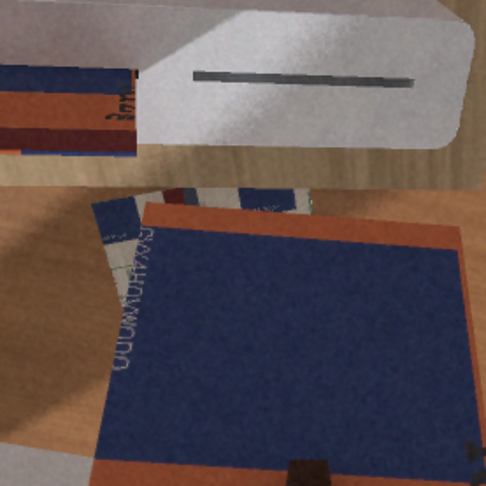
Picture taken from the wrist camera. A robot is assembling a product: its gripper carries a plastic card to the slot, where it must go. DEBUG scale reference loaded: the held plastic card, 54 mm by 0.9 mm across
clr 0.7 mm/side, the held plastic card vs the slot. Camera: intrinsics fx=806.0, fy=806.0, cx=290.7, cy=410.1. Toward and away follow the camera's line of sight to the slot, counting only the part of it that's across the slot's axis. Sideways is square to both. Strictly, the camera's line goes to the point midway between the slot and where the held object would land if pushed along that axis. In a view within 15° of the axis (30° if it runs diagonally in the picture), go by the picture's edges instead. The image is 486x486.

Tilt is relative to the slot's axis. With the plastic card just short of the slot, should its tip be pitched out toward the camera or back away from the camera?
Back away from the camera
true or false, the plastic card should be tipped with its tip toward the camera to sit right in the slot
false
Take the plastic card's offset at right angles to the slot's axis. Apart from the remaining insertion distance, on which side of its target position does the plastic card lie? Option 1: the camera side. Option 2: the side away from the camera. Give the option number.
1
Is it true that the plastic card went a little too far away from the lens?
No
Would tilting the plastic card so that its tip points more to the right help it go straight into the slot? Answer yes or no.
no
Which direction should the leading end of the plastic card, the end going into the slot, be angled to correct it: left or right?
left
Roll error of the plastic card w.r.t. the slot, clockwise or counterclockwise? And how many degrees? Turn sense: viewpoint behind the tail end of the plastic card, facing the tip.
1° counterclockwise
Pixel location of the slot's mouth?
(306, 79)
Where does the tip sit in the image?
(303, 215)
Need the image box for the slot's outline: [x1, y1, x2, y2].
[193, 71, 414, 88]
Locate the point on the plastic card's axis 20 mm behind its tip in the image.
(301, 300)
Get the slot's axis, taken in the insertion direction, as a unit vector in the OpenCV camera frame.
[-0.15, -0.62, 0.77]
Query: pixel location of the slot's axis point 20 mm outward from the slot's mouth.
(320, 106)
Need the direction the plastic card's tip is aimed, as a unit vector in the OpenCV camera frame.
[0.03, -0.81, 0.58]
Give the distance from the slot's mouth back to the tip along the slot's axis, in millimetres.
75.7
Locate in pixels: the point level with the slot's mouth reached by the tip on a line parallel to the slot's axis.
(252, 82)
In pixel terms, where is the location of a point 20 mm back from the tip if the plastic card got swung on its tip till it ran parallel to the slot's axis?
(325, 271)
